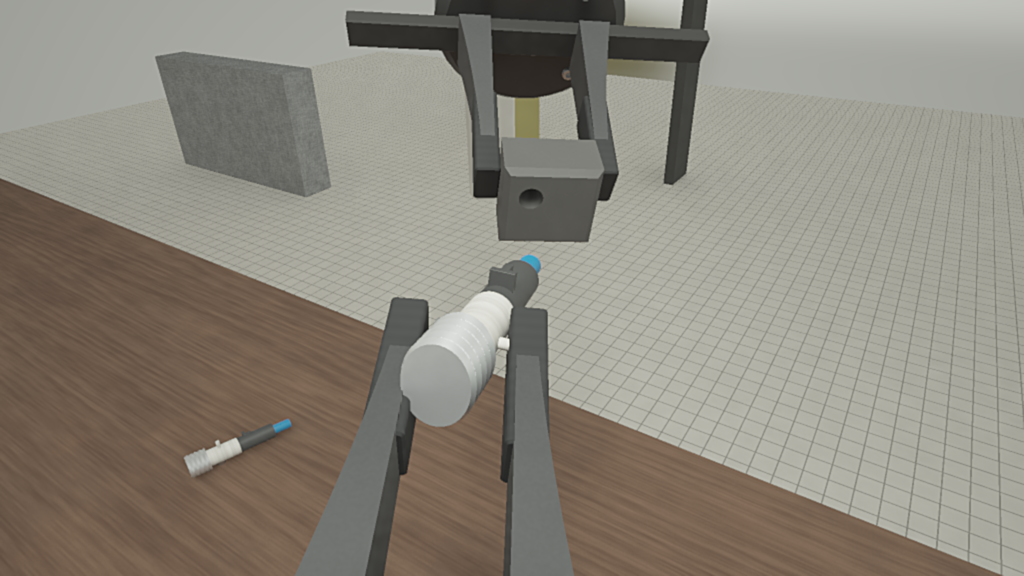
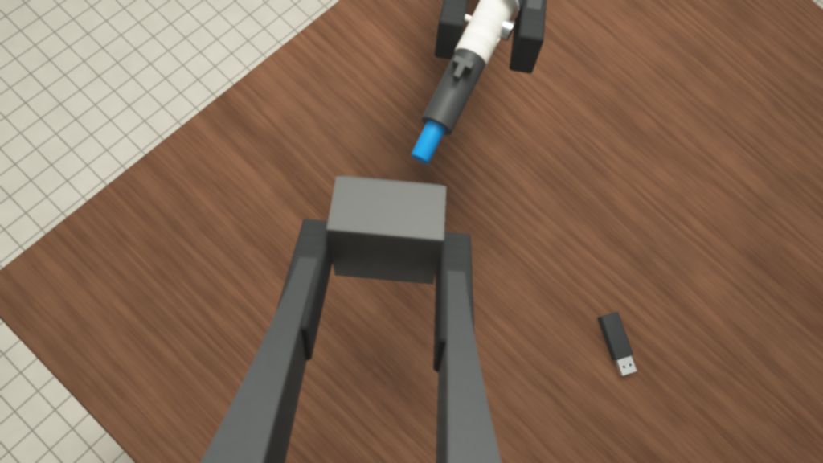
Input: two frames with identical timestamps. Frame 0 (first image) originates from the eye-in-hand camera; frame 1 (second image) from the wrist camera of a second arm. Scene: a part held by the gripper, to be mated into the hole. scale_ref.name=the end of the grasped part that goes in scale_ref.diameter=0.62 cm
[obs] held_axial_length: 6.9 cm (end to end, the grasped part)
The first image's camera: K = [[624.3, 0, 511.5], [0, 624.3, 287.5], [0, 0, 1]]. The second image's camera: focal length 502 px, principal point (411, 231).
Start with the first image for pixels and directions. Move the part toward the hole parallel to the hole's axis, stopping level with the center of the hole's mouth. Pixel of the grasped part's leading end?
(524, 220)

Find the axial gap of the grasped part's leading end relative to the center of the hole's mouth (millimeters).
19.4 mm

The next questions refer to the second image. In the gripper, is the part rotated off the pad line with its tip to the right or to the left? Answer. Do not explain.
Left

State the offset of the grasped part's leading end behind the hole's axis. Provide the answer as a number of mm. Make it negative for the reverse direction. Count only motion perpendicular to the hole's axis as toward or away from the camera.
8.0

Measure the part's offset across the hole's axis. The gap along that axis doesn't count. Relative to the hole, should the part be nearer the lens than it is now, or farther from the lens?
Nearer

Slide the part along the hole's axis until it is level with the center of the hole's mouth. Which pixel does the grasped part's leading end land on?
(415, 213)

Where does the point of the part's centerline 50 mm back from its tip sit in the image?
(489, 20)

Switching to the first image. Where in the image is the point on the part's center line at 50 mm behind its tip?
(470, 341)

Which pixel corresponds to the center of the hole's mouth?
(531, 198)

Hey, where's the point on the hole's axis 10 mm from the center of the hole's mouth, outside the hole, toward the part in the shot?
(534, 220)

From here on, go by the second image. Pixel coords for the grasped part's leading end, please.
(419, 159)

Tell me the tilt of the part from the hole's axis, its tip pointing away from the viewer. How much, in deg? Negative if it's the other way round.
23

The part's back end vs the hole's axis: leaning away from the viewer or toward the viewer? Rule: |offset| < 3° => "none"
Toward

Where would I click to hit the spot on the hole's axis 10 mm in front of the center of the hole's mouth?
(415, 168)

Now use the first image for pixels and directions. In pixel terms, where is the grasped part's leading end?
(530, 265)

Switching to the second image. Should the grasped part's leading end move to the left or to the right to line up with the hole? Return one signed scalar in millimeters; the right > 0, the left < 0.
-1.0

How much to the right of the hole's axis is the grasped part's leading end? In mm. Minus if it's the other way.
1.0

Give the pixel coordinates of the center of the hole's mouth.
(412, 198)

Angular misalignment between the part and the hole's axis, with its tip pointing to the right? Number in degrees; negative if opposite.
-21

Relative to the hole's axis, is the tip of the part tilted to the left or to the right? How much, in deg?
Left, 21°
